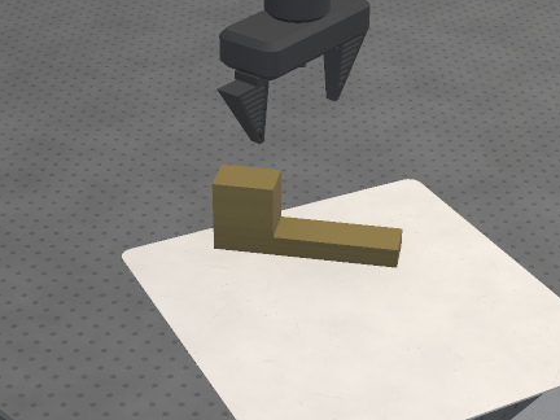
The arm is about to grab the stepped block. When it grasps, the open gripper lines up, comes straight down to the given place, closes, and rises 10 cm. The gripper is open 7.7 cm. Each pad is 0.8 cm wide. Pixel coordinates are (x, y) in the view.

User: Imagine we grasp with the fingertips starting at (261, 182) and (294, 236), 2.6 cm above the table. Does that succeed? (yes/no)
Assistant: no
